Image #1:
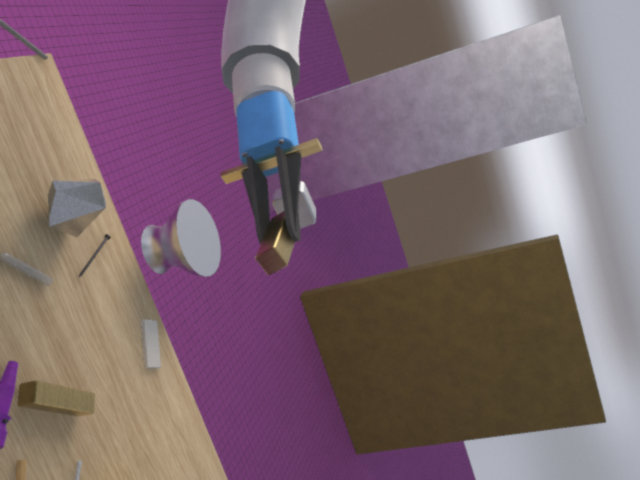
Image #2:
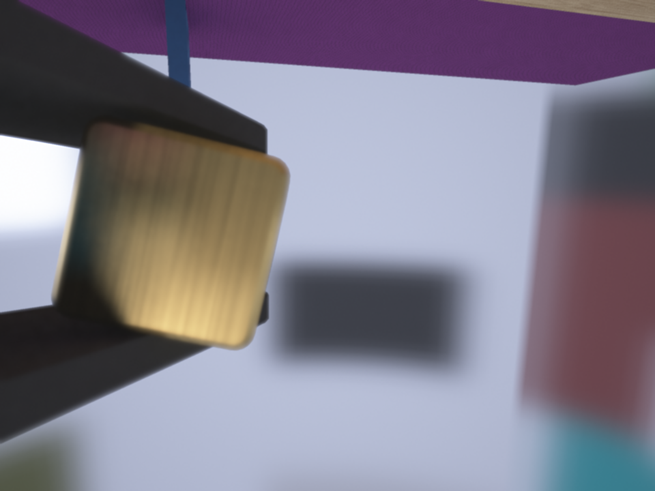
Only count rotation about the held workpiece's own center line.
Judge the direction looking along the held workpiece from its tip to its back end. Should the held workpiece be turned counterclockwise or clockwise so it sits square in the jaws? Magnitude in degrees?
Clockwise, 13 deg
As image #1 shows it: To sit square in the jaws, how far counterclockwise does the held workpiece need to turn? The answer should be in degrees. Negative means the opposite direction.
-13
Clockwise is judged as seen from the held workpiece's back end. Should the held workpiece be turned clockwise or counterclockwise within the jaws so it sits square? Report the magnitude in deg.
Counterclockwise, 13 deg
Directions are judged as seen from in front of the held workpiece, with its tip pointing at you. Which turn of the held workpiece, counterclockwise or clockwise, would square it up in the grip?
Clockwise
